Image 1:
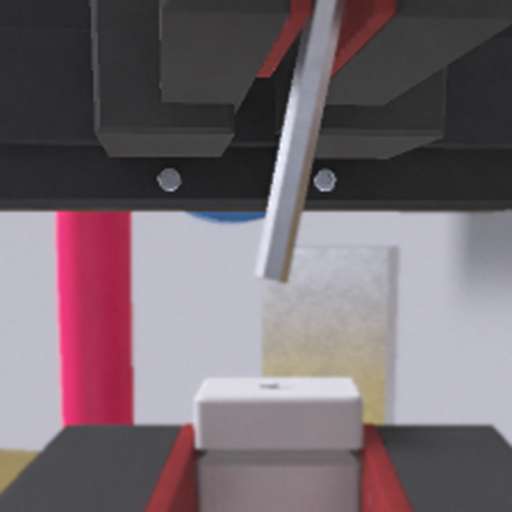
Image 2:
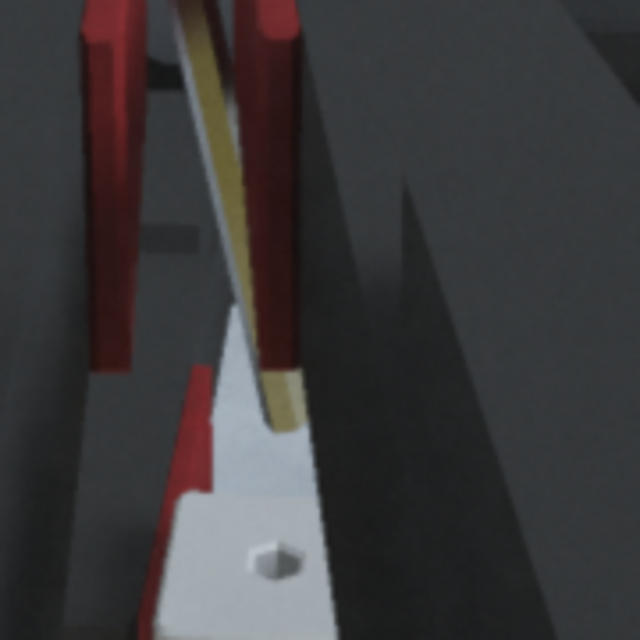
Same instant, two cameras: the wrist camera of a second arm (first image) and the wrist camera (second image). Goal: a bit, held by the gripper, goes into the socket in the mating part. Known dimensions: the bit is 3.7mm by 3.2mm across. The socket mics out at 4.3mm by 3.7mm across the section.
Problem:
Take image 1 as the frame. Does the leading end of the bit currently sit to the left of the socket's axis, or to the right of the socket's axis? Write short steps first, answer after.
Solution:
Tip at (270, 281), socket at (279, 386)
Gap along the axis ≈ 11.6 mm
Pushed straight in, it lands at (271, 387)
Its miss has a component of 8.1 px left
Scale that way ≈ 9.0 px/mm
Offset = 8.1 / 9.0 = 0.9 mm
=> Left

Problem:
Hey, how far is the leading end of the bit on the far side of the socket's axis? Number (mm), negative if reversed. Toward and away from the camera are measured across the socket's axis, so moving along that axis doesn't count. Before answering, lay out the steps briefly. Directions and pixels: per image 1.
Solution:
Image 1: tip at (270, 281), socket at (279, 386)
Image 2: tip at (288, 423), socket at (276, 560)
Let g be the gap along the axis, d the offset away from image 1's camera, and s the offset to the right in image 1
s ≈ -0.9 mm
In image 1 it looks 11.4 mm out along the axis: 0.99 g + 0.12 d = 11.4
In image 2 it looks 10.0 mm out along the axis: 0.82 g - 0.58 d + 0.03 s = 10.0
Solving: g = 11.6 mm, d = -0.9 mm
=> -0.9

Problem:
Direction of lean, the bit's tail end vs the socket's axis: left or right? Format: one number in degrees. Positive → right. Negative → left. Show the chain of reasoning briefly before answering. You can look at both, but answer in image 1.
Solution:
Tip at (270, 281)
20 mm back along its center line: (308, 90)
If it were straight, that would be at (270, 86)
The difference has a component of 38.4 px right
At about 9.57 px/mm, that's 38.4 / 9.57 = 4.0 mm
Its tail end leans asin(4.0 / 20) = 12° that way, so its tip points left
=> 12
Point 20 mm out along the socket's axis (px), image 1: (279, 201)
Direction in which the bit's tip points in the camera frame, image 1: [-0.20, 0.96, 0.21]
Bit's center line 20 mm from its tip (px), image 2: (234, 187)
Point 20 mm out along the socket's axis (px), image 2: (275, 330)
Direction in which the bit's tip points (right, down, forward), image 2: [0.21, 0.95, 0.23]
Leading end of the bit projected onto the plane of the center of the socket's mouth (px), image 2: (288, 554)
